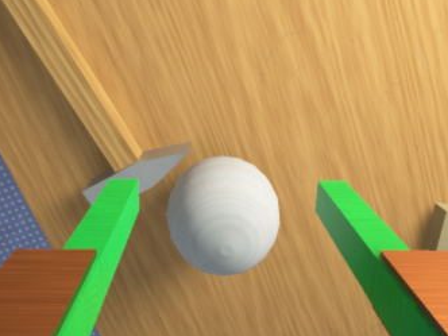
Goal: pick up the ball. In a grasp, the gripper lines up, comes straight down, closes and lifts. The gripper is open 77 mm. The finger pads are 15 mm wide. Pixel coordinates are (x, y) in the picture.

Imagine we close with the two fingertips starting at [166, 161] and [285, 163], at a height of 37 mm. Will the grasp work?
No
